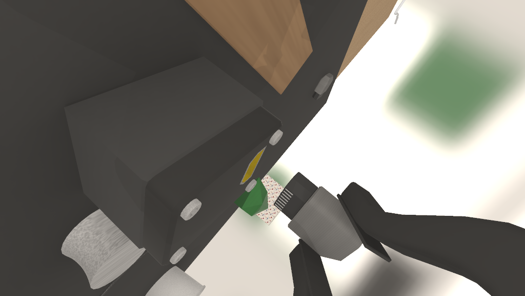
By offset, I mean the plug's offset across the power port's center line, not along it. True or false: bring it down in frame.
True
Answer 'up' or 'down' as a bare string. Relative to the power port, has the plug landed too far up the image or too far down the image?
up
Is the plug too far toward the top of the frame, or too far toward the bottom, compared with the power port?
Too far toward the top
